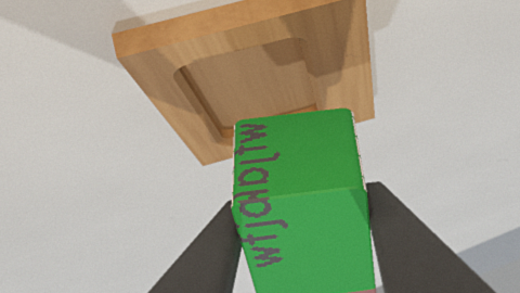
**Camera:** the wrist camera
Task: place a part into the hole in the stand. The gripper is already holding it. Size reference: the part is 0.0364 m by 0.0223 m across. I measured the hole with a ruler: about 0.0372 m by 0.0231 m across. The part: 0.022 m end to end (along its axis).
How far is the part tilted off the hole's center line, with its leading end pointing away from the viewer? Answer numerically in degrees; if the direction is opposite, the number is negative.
29
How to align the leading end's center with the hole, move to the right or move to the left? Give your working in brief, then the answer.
Leading end at x=305, y=184, hole at x=258, y=98
Gap along the axis ≈ 21.7 mm
Pushed straight in, it lands at x=279, y=91
Its miss has a component of 22.4 px to the right
Scale that way ≈ 4.79 px/mm
Offset = 22.4 / 4.79 = 4.7 mm
Answer: left
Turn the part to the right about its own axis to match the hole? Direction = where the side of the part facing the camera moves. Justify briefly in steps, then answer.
Across its leading end, its midline runs from x=250, y=191 to x=360, y=177
Matched to the hole, that would run from x=251, y=194 to x=359, y=174
So it's rolled about 4° to the right
Answer: no
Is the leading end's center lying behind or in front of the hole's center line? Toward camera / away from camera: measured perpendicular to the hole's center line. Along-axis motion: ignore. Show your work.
Leading end at x=305, y=184, hole at x=258, y=98
Gap along the axis ≈ 21.7 mm
Pushed straight in, it lands at x=279, y=91
Its miss has a component of 2.1 px toward the viewer
Scale that way ≈ 2.22 px/mm
Offset = 2.1 / 2.22 = 0.9 mm
Answer: in front
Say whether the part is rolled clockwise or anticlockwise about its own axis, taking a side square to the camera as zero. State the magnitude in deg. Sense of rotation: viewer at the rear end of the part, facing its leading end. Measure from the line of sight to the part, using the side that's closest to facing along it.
anticlockwise, 4°
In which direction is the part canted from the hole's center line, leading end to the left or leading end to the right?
right
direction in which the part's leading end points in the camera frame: [-0.16, -0.70, 0.70]
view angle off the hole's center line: 63°
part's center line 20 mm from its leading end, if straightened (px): x=332, y=277
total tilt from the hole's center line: 30°
